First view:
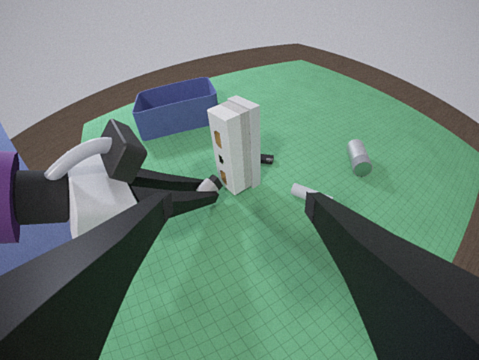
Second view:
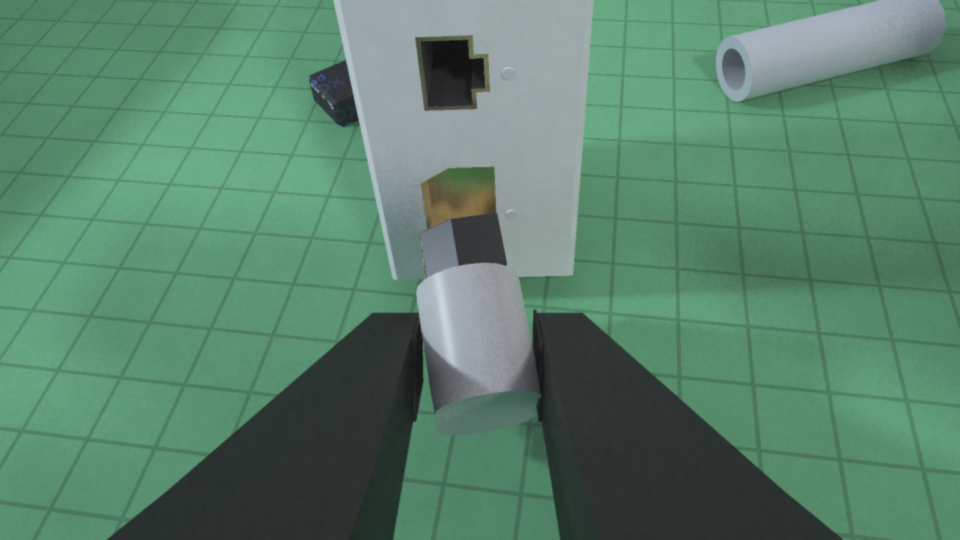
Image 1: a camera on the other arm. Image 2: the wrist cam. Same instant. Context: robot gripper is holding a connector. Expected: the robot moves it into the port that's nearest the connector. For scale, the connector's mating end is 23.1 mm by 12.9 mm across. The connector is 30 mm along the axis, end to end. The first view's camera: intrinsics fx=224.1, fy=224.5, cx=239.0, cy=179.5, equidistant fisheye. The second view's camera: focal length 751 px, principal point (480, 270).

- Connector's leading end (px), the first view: (217, 179)
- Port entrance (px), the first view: (223, 177)
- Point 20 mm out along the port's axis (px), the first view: (211, 184)
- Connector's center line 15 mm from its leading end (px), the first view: (210, 187)
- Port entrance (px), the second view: (460, 214)
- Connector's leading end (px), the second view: (458, 247)
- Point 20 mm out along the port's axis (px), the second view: (457, 298)
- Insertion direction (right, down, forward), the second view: [0.01, -0.76, 0.64]
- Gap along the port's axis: 10 mm
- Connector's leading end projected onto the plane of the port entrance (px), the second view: (459, 206)
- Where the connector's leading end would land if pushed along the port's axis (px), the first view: (223, 175)
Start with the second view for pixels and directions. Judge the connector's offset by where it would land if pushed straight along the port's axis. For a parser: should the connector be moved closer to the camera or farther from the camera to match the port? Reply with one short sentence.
It should be moved farther from the camera.
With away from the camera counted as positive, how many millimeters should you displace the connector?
2 mm
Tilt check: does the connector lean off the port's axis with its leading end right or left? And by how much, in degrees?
11 degrees left
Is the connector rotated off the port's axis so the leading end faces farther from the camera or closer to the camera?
Closer
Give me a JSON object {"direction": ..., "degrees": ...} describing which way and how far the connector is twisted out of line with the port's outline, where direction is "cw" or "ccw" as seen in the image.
{"direction": "cw", "degrees": 3}
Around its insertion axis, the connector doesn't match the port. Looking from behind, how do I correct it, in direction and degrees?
Counter-clockwise by 3°
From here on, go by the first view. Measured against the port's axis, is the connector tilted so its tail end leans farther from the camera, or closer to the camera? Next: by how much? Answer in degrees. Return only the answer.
7 degrees farther
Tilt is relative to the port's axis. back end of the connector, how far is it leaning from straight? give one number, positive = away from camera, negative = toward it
+7°
